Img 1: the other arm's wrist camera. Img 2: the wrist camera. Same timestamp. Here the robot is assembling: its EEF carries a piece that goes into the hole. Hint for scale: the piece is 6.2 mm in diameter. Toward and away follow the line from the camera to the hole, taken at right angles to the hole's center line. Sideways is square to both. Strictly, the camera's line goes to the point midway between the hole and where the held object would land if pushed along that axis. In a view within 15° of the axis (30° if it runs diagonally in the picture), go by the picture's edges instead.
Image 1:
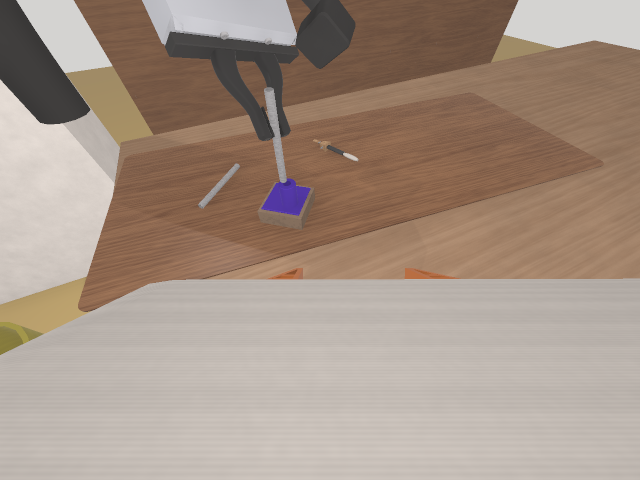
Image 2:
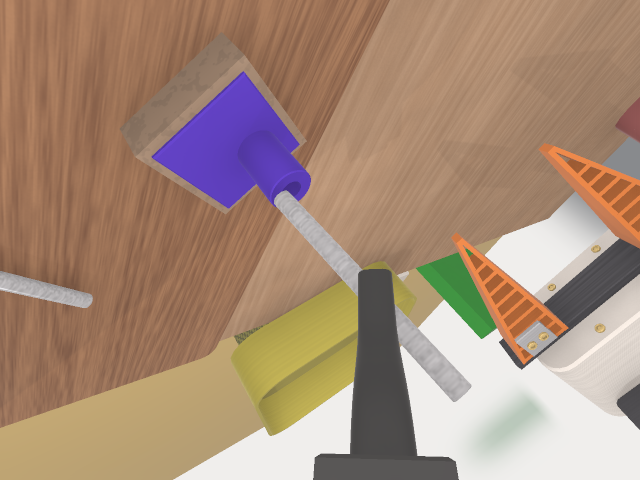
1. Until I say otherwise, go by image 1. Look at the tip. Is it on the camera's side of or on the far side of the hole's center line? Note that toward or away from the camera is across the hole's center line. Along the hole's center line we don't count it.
far side
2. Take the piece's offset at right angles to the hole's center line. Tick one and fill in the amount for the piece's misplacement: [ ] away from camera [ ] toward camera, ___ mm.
Away from camera, 3.5 mm
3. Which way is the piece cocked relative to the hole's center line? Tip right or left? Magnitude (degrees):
left, 1°
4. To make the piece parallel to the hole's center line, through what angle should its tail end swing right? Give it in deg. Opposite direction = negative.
-1
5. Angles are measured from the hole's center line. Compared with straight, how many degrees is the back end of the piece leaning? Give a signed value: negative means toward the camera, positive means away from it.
-6°
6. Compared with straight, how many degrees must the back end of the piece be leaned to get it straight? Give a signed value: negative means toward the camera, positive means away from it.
+6°
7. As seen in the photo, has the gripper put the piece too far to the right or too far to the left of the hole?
It has put it too far to the left.
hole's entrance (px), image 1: (286, 183)
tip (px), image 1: (283, 180)
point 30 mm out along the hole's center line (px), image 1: (281, 153)
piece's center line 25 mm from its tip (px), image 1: (279, 157)
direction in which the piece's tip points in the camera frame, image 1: [-0.01, 0.54, 0.84]
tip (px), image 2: (281, 198)
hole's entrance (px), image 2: (291, 190)
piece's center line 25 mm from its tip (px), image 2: (330, 251)
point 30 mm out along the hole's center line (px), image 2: (344, 254)
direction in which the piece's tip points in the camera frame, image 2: [-0.63, -0.67, 0.39]
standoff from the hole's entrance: 1.2 mm
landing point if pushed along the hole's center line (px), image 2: (279, 195)
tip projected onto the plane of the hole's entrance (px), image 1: (283, 181)
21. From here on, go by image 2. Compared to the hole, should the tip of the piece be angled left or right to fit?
Right.
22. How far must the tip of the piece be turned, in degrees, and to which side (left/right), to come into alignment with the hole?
4 degrees, right
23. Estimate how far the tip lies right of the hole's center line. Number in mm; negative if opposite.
-4.1
